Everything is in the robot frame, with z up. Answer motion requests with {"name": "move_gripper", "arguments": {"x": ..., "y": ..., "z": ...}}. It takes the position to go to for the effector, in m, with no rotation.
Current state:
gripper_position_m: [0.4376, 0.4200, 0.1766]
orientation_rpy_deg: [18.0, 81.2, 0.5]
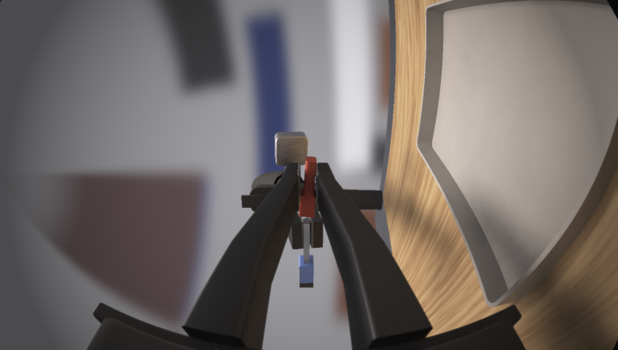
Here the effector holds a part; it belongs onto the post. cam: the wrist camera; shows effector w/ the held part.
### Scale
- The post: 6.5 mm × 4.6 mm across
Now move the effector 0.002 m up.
{"name": "move_gripper", "arguments": {"x": 0.4376, "y": 0.4200, "z": 0.1786}}
